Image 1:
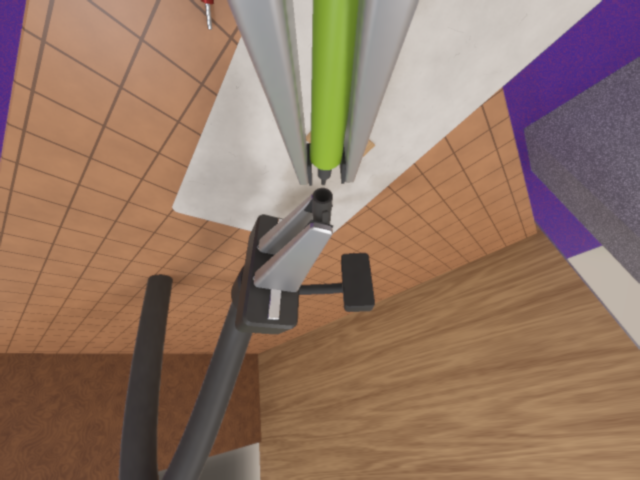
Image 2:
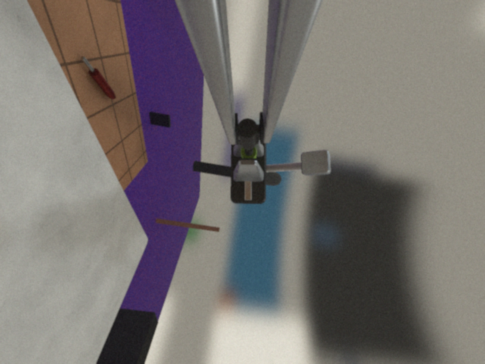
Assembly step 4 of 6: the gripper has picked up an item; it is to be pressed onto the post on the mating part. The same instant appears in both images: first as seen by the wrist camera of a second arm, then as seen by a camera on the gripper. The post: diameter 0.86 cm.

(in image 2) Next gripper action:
It's lined up and straight, so guide it straight on.
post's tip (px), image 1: (323, 183)
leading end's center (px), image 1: (322, 195)
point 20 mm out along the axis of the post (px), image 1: (321, 203)
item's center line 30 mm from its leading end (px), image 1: (321, 220)
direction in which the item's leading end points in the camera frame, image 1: [0.01, -0.45, -0.89]
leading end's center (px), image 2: (248, 142)
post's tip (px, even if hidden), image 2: (248, 146)
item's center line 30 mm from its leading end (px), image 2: (247, 130)
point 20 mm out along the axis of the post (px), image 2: (248, 138)
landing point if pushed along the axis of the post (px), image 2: (248, 146)
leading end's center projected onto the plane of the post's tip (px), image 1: (323, 183)
